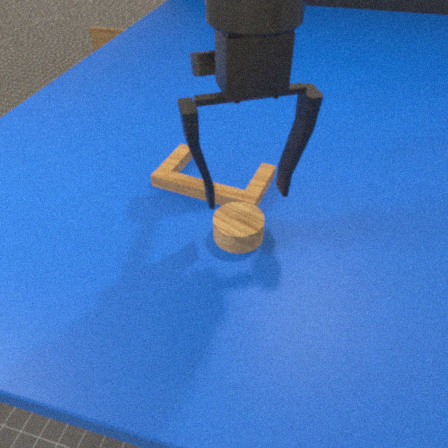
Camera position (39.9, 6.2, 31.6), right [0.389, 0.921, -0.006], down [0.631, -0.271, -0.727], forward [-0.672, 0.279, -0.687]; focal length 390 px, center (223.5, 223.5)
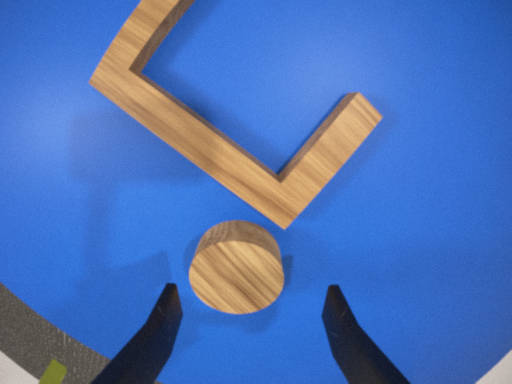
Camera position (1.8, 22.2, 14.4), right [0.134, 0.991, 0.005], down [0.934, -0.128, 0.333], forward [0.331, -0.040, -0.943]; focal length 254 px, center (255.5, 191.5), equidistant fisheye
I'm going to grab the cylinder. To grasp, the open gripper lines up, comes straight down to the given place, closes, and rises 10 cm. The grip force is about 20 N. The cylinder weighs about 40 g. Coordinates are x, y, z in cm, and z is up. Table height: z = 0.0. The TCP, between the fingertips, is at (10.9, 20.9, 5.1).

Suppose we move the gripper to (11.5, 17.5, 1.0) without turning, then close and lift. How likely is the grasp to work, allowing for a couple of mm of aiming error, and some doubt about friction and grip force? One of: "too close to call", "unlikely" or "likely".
unlikely

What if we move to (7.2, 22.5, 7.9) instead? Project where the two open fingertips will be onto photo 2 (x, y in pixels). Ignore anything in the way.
(173, 274) and (384, 272)
